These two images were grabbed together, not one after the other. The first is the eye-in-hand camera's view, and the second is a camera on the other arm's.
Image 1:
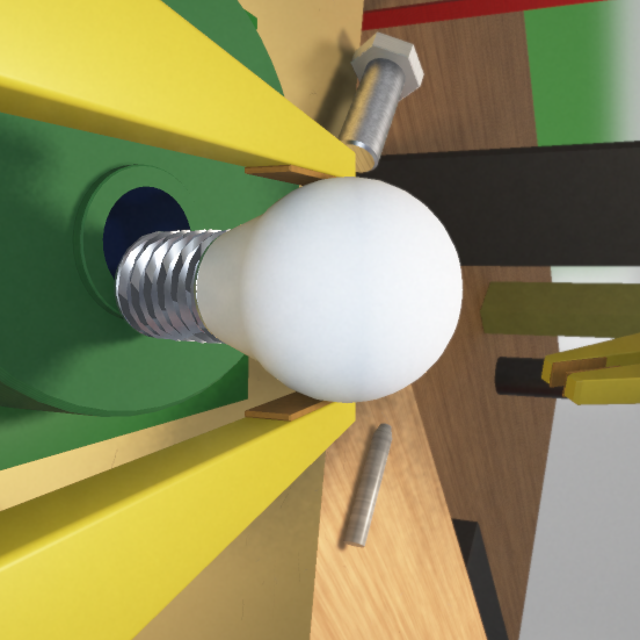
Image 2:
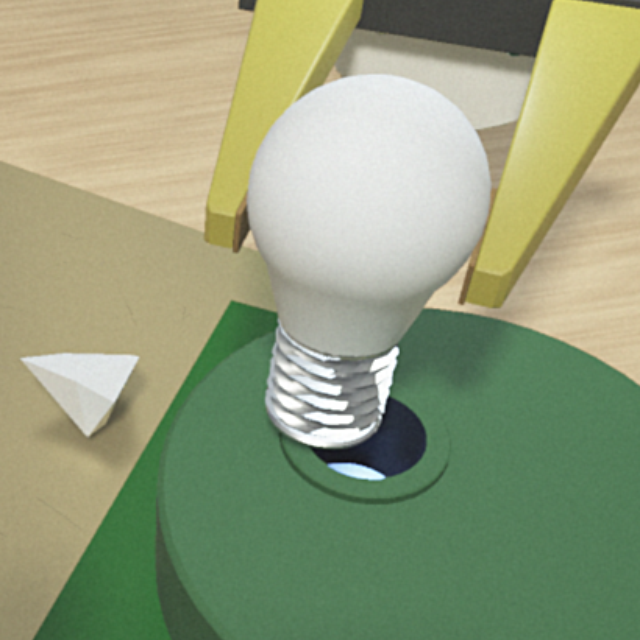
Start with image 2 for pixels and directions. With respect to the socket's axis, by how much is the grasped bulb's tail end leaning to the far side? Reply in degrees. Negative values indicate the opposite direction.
7
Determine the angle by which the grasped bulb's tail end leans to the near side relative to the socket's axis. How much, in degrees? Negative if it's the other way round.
-7
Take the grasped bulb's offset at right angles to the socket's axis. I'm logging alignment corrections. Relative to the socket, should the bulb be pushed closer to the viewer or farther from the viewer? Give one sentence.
It should be pushed closer to the viewer.
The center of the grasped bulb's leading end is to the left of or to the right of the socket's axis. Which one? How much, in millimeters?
10.1 mm left
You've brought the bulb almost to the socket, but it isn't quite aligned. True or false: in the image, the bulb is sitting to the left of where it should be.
True
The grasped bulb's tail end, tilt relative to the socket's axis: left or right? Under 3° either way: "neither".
neither
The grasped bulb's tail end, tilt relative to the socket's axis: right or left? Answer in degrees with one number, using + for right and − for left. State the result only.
1
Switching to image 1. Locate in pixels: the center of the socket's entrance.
(151, 243)
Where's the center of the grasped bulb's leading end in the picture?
(160, 285)
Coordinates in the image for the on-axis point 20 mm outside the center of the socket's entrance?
(221, 242)
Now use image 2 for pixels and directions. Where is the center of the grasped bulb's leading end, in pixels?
(321, 413)
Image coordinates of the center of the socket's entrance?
(364, 432)
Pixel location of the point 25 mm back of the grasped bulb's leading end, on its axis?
(340, 322)
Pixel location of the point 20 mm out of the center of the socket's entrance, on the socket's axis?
(379, 367)
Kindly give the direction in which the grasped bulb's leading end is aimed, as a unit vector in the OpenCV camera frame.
[-0.02, 0.77, 0.64]
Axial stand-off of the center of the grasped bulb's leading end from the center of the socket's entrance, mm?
2.5 mm
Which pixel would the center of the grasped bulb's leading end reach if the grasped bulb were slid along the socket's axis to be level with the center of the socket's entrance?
(320, 421)
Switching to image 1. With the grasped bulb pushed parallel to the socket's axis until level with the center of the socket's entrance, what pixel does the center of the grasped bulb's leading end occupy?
(152, 284)
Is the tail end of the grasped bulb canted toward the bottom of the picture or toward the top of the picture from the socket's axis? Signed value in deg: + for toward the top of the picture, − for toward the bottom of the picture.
0
